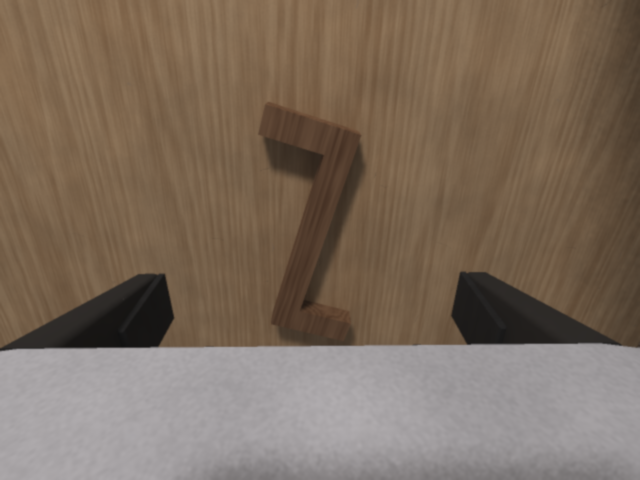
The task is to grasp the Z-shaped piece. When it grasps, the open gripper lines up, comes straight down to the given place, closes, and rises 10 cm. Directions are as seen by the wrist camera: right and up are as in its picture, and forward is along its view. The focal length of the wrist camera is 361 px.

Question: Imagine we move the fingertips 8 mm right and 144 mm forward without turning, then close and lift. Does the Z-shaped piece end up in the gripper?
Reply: Yes
